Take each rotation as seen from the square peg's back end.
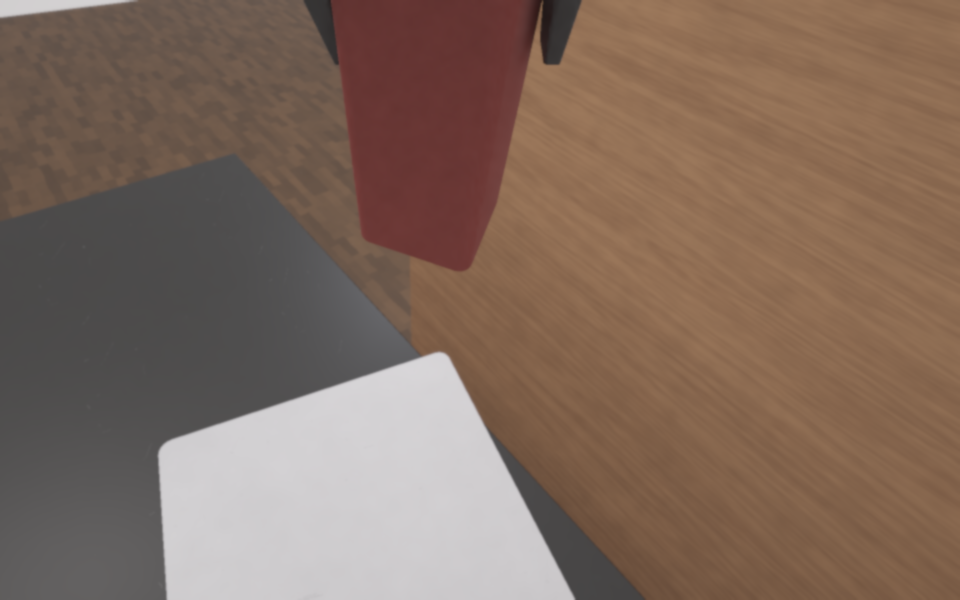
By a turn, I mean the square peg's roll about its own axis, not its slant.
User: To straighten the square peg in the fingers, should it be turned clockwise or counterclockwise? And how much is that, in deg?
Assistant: Counterclockwise, 18°
